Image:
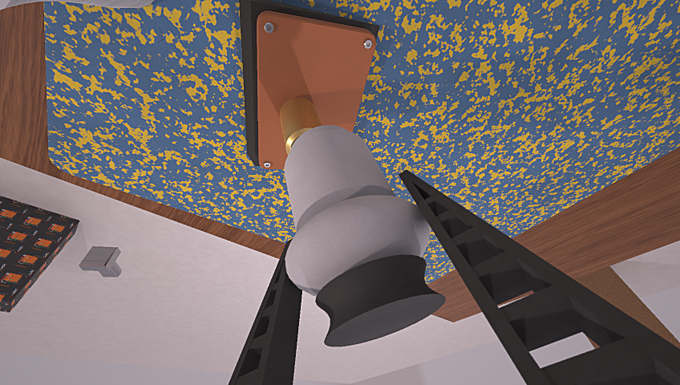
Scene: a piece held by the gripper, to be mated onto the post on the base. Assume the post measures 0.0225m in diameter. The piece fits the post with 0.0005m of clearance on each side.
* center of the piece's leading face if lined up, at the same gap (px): [311, 162]
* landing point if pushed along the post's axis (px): [319, 142]
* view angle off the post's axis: 37°
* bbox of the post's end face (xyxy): [290, 133, 325, 163]
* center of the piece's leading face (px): [323, 154]

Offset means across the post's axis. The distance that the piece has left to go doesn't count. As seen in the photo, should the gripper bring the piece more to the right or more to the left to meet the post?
It should bring it more to the left.

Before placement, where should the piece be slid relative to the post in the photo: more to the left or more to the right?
It should be slid more to the left.
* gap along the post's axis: 11 mm
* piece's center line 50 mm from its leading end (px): [355, 241]
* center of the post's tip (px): [308, 149]

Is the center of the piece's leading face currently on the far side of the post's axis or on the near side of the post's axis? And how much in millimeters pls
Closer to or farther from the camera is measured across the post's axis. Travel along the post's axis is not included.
near side, 2 mm
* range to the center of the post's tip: 13.6 cm
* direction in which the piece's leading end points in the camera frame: [-0.27, -0.72, 0.64]

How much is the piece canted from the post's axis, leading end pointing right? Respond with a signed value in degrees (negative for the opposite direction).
-1

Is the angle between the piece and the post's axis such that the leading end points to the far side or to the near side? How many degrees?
near side, 2°

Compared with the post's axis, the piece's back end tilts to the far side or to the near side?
far side
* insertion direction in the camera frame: [-0.25, -0.70, 0.67]
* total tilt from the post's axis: 2°
